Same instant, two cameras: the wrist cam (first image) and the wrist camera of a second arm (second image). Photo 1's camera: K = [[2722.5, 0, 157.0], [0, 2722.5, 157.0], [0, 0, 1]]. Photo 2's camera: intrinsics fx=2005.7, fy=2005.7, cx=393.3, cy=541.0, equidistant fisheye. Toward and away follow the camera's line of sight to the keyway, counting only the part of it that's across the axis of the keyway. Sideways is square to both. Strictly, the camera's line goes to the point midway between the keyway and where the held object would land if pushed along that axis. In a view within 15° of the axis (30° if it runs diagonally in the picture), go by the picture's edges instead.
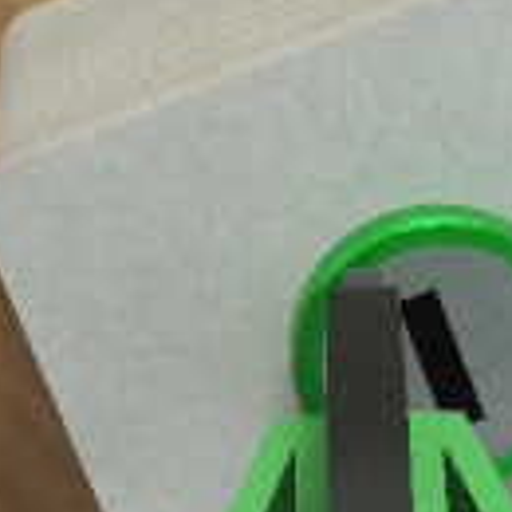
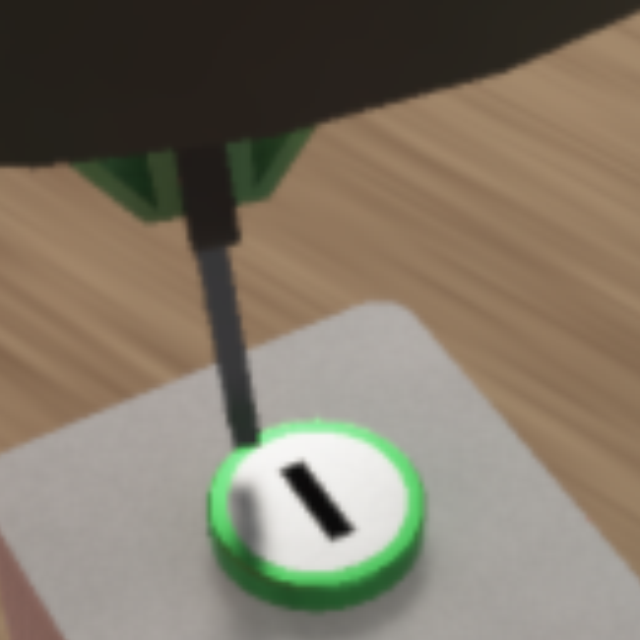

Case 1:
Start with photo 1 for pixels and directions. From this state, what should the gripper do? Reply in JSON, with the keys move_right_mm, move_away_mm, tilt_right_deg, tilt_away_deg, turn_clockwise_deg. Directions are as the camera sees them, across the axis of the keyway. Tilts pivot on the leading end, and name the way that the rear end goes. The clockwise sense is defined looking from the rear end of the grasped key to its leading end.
{"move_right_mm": 3.0, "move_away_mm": 7.1, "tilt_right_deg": 5, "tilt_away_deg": 0, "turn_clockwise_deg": -18}
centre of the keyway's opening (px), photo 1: (441, 360)
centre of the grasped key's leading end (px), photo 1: (362, 290)
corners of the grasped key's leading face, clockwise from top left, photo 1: (342, 270), (380, 268), (382, 310), (343, 312)
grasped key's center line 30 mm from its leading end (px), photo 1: (370, 495)
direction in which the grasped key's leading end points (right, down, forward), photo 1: [0.06, -0.29, 0.96]
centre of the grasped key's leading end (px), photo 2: (243, 431)
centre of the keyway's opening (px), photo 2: (316, 500)
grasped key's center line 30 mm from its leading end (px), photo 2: (195, 168)
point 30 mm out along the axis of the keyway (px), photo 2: (313, 230)
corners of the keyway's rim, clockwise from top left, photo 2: (275, 469), (302, 458), (358, 531), (330, 544)
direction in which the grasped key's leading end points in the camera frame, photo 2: [0.06, 0.59, 0.81]
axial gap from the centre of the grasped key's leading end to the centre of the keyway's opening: 3.2 mm
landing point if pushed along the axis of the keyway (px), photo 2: (244, 457)
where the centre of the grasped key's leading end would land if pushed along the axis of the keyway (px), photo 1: (357, 274)
